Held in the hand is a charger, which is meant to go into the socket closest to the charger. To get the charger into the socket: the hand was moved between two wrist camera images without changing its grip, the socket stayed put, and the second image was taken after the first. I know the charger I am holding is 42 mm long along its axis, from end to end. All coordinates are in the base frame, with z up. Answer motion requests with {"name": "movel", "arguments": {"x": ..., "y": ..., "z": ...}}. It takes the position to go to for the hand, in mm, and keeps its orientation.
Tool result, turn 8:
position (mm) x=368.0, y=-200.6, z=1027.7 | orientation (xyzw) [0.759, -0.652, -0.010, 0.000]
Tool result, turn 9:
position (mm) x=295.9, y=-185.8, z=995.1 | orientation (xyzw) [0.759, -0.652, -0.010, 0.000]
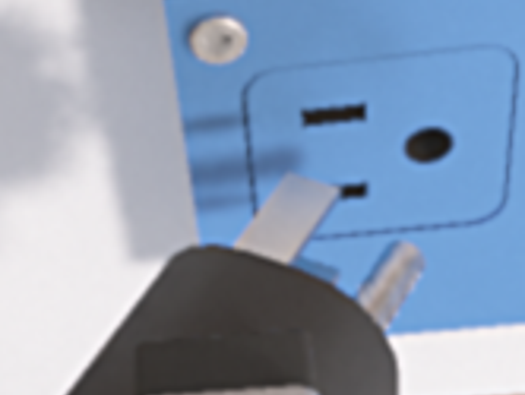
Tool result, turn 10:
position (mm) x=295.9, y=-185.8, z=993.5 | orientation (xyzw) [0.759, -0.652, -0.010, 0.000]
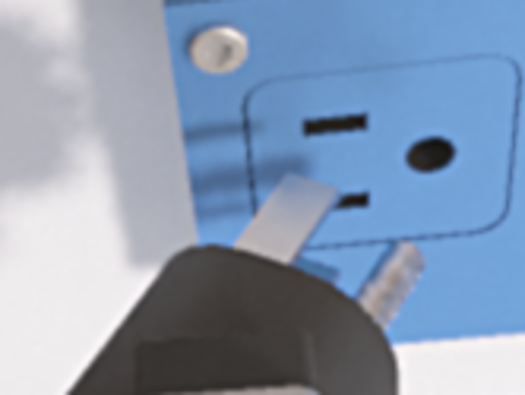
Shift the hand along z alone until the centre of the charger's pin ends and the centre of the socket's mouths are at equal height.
{"name": "movel", "arguments": {"x": 295.9, "y": -185.8, "z": 978.7}}

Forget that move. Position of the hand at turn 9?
x=295.9, y=-185.8, z=995.1
